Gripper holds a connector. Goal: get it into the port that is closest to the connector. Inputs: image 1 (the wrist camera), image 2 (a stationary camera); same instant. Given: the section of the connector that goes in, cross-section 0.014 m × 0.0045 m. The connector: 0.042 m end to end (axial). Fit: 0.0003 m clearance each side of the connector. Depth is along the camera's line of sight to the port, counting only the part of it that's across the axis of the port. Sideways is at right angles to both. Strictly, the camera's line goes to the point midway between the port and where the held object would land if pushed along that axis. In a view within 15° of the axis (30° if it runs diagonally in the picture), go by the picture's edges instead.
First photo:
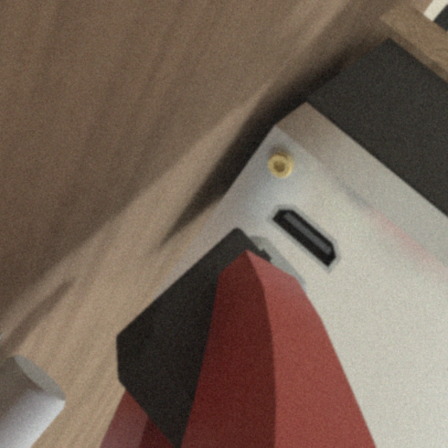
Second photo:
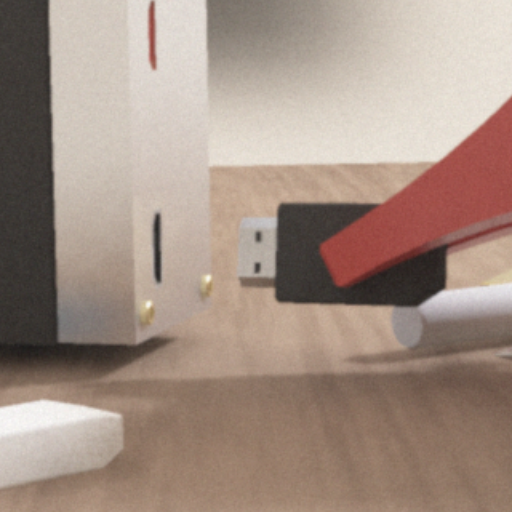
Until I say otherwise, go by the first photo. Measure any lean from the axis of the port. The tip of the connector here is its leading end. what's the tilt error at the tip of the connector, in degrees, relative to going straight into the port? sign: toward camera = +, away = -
-6°

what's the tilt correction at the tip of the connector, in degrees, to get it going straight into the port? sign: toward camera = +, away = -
+6°

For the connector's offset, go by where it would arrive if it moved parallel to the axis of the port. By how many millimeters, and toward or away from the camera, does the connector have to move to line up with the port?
4 mm away from the camera.

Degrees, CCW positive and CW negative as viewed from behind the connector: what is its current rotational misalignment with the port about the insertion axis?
-9°
